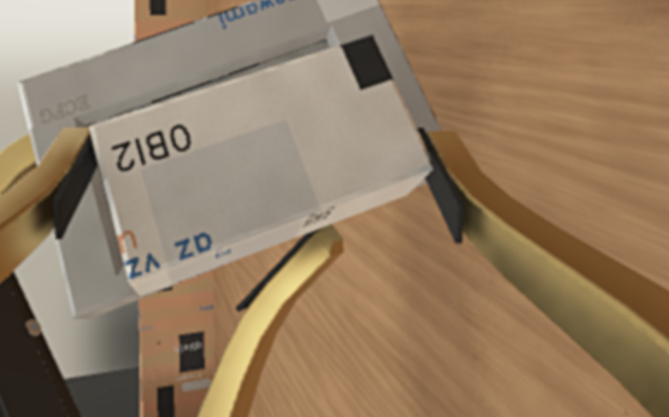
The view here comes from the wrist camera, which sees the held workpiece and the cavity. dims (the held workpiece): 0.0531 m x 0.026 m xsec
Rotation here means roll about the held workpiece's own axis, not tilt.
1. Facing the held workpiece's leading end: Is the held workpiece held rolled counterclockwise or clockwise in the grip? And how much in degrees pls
20.6° clockwise
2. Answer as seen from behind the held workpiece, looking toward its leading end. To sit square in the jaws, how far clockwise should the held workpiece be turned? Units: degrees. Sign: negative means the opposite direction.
20.6
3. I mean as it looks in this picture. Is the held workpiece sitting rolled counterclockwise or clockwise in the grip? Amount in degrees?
20.6° counterclockwise
